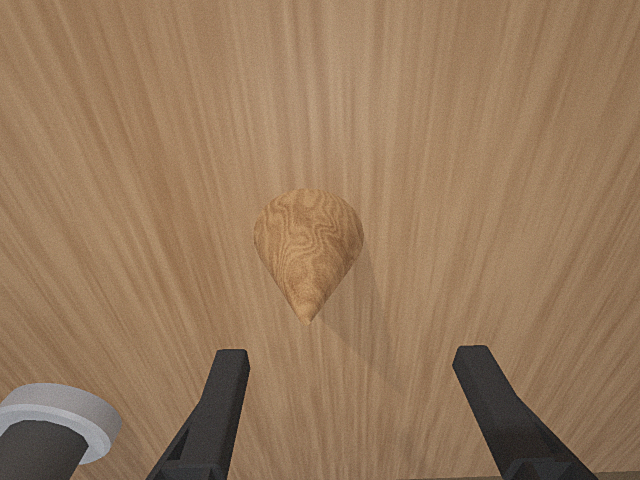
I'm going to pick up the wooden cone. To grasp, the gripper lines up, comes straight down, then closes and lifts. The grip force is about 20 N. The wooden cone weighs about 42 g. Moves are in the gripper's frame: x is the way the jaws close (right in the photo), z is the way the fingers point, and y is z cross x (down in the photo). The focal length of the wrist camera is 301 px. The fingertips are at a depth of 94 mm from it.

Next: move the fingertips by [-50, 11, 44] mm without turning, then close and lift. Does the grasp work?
No.
